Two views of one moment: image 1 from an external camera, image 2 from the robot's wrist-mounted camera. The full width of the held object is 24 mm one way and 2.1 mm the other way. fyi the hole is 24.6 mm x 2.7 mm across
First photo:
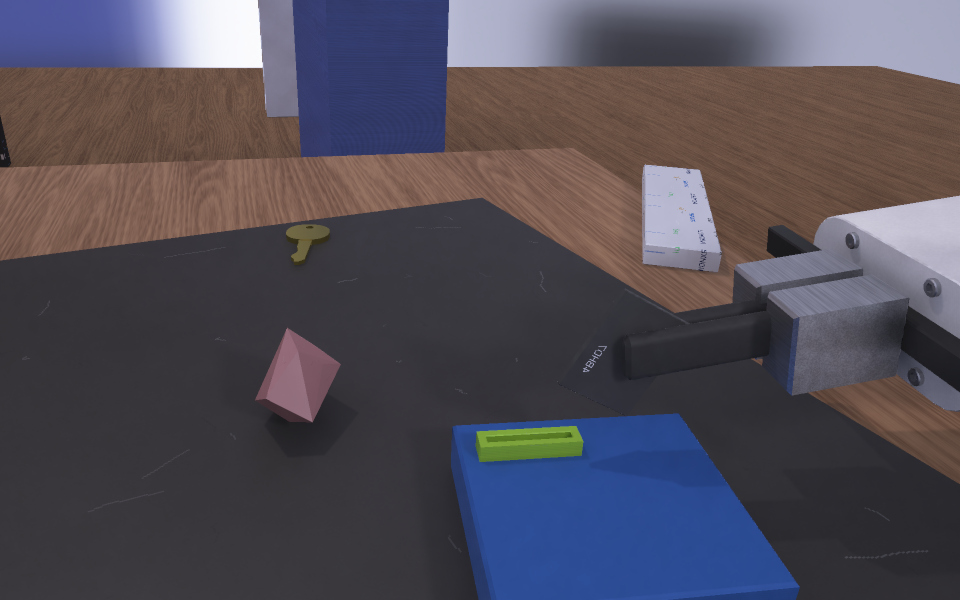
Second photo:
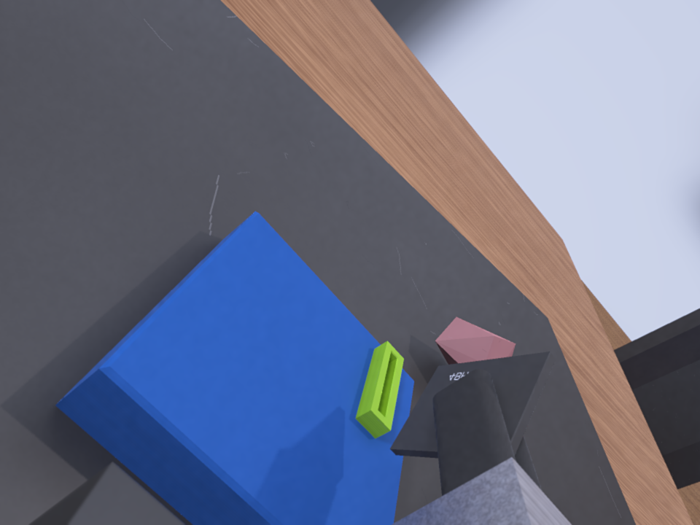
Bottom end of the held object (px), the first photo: [592, 399]
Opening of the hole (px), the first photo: [529, 436]
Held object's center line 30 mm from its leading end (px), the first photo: [654, 313]
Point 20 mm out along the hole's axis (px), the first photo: [535, 376]
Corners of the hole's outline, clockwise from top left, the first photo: [486, 435], [570, 431], [572, 436], [487, 441]
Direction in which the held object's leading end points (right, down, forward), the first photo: [-0.52, 0.80, 0.30]
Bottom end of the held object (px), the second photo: [417, 408]
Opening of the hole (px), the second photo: [388, 381]
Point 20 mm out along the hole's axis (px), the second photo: [449, 347]
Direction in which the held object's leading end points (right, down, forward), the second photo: [-0.55, 0.24, 0.80]
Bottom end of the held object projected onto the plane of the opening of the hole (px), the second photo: [379, 428]
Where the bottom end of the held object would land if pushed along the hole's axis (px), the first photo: [587, 432]
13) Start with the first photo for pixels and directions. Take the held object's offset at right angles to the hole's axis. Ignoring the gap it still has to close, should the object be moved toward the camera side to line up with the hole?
Yes
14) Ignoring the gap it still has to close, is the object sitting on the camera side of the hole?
No
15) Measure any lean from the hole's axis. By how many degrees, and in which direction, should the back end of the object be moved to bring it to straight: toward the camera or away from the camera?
11°, toward the camera
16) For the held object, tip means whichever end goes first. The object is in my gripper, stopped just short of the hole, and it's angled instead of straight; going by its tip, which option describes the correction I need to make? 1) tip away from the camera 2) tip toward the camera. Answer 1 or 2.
1
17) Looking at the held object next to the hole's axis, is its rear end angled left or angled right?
Right
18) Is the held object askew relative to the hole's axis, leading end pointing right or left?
Left
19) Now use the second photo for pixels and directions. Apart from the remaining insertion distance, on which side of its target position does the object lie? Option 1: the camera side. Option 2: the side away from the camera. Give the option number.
1
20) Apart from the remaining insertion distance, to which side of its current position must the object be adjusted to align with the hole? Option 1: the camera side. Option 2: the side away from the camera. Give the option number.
2
